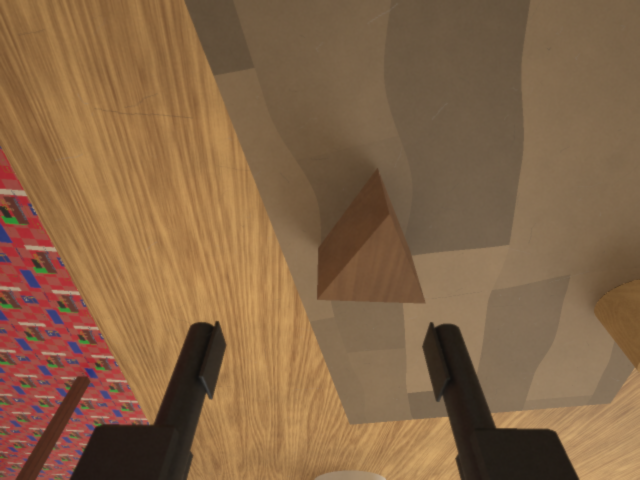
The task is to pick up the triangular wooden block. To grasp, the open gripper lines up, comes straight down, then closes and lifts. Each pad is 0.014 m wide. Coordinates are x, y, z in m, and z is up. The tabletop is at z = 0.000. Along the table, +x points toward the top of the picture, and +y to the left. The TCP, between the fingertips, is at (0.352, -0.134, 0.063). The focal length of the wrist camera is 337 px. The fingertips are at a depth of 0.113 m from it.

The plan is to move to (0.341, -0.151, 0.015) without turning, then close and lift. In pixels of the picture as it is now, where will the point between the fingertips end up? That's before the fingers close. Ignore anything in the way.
(359, 260)

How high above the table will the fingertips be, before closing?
0.015 m

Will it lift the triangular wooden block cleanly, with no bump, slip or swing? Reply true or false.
true

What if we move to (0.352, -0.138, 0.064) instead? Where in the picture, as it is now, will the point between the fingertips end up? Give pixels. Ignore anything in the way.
(336, 336)

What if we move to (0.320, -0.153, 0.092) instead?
(381, 467)
